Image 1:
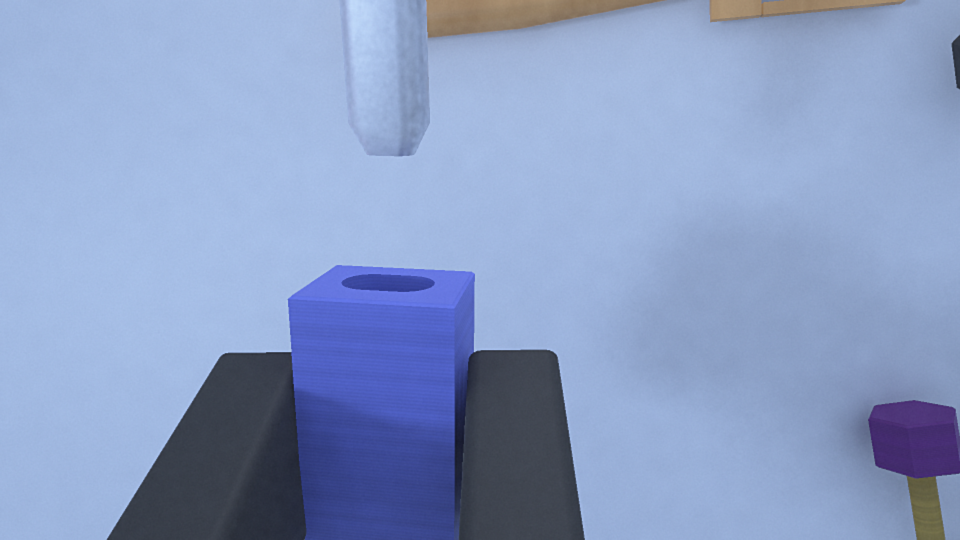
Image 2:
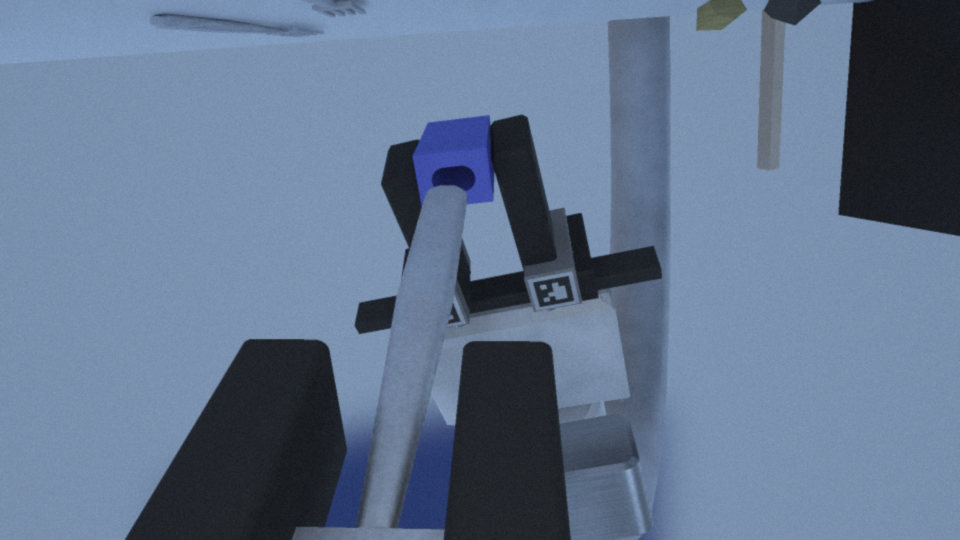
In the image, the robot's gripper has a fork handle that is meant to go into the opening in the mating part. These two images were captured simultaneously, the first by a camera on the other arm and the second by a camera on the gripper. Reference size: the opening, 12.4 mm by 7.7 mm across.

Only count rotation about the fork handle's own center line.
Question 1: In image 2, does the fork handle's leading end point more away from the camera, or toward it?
Away
